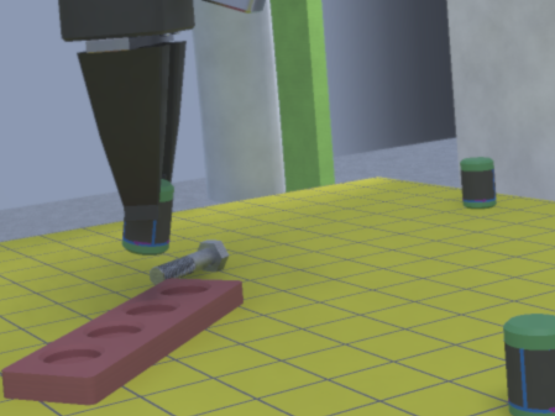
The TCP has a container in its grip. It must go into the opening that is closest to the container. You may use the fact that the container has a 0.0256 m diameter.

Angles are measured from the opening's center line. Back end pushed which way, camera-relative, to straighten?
Away from the camera.

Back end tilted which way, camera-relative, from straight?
Toward the camera.

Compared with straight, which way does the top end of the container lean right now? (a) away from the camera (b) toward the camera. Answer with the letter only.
b

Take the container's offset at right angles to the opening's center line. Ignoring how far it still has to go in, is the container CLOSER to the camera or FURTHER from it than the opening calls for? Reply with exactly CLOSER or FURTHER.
FURTHER

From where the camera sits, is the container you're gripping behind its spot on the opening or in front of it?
Behind

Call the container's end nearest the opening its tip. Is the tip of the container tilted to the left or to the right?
The tip is tilted to the left.

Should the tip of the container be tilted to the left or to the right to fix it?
The tip should be tilted to the right.

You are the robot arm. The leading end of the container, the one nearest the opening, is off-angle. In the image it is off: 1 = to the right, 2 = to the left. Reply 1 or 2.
2
